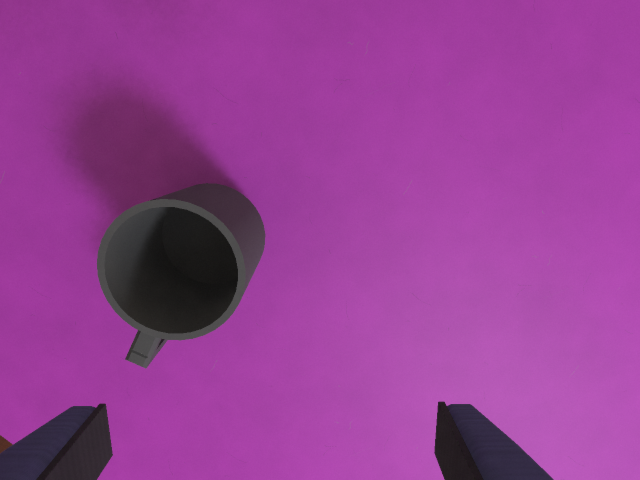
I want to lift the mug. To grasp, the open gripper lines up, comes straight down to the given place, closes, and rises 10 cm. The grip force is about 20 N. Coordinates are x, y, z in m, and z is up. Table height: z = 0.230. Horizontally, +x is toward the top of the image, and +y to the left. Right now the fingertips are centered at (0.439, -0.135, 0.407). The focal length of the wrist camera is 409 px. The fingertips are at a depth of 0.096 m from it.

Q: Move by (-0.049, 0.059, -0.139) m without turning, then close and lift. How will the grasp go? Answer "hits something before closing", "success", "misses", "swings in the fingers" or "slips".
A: success
